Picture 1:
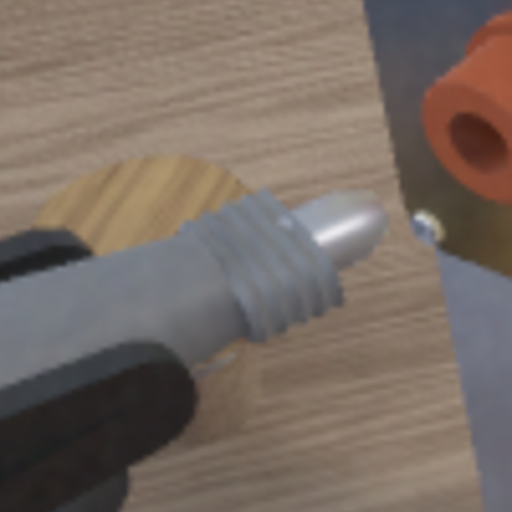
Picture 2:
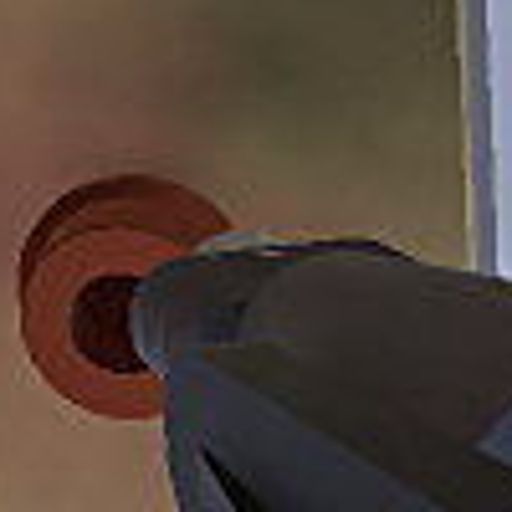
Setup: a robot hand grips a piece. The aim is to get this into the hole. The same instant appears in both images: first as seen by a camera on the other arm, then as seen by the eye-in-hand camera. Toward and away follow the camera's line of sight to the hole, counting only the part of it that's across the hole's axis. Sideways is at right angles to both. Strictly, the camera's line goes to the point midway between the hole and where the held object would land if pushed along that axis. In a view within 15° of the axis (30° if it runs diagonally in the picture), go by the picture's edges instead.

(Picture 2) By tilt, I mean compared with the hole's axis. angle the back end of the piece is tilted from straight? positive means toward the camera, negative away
+5°

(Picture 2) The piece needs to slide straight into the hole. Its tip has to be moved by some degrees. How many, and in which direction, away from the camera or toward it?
5 degrees, toward the camera.

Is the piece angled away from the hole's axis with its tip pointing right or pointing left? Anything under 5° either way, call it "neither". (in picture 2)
left

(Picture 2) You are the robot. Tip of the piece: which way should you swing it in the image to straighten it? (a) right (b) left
a

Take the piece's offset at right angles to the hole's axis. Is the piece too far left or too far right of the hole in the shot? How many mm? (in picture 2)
Right, 7.6 mm

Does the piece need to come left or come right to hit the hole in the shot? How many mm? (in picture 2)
Left, 7.6 mm

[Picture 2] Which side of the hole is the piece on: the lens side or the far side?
the lens side

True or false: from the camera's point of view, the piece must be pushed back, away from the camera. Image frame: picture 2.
True

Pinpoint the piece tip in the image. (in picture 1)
(379, 212)

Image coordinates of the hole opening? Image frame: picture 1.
(479, 144)

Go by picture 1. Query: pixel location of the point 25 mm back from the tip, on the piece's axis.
(209, 287)

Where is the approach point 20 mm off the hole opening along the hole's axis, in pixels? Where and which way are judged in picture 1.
(385, 225)

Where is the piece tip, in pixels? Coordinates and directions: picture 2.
(218, 274)

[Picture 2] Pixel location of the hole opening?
(122, 323)

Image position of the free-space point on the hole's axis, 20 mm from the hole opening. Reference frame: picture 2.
(103, 388)

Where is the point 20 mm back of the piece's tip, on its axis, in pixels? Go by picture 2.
(314, 337)

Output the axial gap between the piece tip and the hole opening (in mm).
11.3

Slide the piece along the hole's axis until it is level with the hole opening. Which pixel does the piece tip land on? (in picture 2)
(221, 245)

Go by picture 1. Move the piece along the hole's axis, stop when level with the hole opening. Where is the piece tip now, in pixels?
(430, 167)

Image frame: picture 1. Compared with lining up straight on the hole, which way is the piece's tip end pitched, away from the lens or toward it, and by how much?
Toward the lens, 15°
